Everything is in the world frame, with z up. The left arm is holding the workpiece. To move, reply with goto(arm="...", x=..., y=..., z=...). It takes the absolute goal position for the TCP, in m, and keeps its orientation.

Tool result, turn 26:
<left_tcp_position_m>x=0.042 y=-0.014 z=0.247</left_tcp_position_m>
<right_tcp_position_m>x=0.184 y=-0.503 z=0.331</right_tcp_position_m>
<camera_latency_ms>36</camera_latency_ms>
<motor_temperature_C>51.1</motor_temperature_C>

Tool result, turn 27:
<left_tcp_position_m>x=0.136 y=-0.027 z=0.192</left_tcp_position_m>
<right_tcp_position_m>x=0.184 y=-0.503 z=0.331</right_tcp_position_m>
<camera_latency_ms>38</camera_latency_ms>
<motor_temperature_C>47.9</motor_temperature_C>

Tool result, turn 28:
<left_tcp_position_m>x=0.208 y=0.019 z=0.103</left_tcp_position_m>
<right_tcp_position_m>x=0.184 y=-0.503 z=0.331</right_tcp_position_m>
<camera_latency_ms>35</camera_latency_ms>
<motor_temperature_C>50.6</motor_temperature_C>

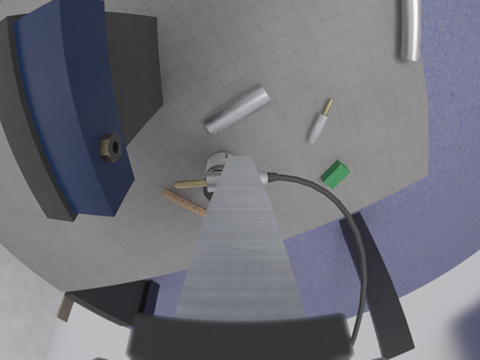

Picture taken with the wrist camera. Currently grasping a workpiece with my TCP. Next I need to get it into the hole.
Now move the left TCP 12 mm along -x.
goto(arm="left", x=0.196, y=0.019, z=0.103)
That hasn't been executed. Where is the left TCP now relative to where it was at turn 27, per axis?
x=0.072 y=0.046 z=-0.089
